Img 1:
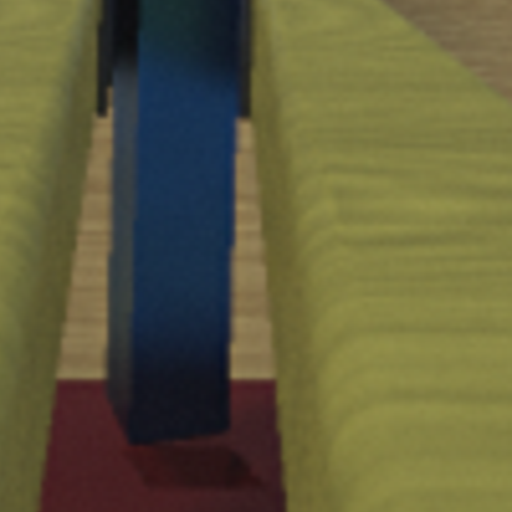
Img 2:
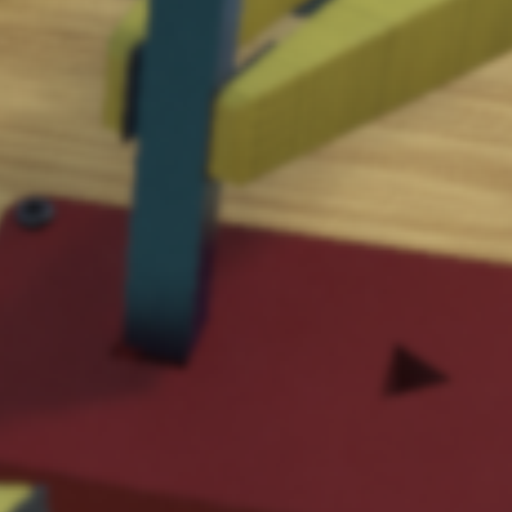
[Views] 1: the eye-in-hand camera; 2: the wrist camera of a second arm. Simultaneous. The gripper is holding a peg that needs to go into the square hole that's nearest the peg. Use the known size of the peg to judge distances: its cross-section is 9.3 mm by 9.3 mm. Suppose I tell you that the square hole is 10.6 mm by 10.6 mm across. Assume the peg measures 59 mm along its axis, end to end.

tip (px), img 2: (165, 335)
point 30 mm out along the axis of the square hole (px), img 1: (224, 119)
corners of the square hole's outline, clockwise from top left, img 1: (121, 447), (230, 446), (268, 486), (152, 489)

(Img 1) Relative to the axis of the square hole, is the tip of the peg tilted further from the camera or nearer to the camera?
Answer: further

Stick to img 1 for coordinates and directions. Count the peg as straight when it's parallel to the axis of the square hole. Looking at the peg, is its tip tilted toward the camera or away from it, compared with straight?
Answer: away
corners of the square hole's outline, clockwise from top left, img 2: (133, 300), (206, 312), (185, 368), (110, 356)
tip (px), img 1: (165, 418)

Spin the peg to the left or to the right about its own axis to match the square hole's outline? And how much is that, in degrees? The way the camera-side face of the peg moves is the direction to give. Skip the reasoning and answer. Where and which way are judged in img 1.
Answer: 1° right
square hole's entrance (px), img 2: (158, 334)
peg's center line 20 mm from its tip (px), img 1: (171, 200)
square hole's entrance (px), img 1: (193, 466)
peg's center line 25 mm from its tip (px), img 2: (177, 186)

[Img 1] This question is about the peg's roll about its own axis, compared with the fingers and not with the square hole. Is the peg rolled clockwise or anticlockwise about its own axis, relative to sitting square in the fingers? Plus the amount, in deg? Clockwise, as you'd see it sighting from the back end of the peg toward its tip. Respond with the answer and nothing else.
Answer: 15° anticlockwise

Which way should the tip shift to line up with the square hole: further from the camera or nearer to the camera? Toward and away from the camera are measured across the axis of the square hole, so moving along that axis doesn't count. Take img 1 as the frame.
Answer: nearer
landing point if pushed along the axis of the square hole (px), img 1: (162, 456)

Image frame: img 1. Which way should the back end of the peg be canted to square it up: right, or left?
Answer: It should be canted right.

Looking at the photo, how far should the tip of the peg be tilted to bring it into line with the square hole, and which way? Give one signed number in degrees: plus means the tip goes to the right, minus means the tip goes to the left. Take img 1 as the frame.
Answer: -4°
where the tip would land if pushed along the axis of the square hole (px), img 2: (167, 351)
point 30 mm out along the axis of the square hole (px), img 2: (135, 173)

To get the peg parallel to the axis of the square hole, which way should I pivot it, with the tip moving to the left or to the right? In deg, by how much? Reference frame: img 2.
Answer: 10° right

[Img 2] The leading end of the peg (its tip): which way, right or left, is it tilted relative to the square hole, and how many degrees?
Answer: Left, 10°

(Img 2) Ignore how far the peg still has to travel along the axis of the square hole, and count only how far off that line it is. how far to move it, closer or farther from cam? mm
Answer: farther, 3.5 mm

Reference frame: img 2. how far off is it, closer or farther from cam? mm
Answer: closer, 3.5 mm
